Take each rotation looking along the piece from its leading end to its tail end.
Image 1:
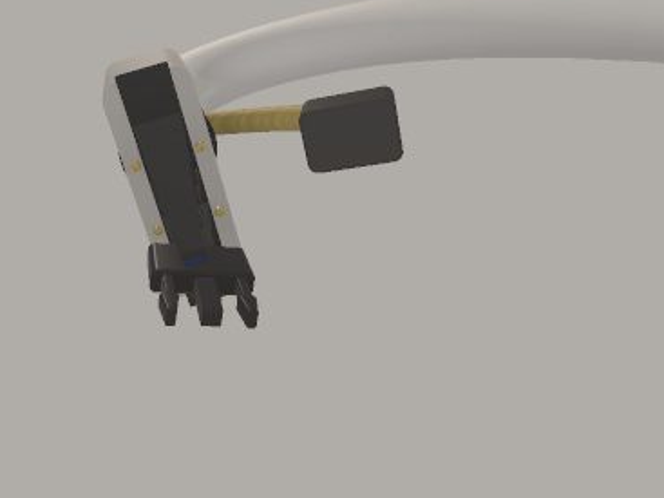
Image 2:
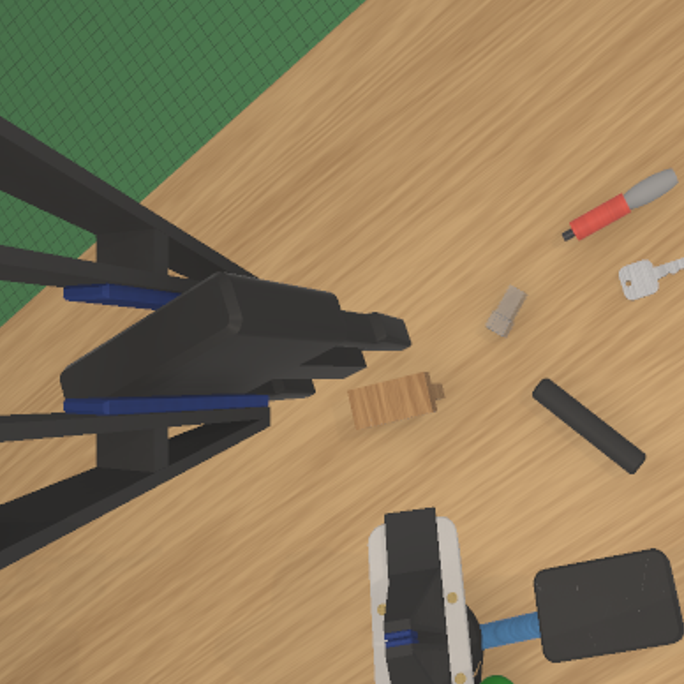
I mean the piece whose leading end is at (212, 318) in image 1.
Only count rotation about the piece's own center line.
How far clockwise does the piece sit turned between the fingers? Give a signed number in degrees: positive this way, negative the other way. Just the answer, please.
+23
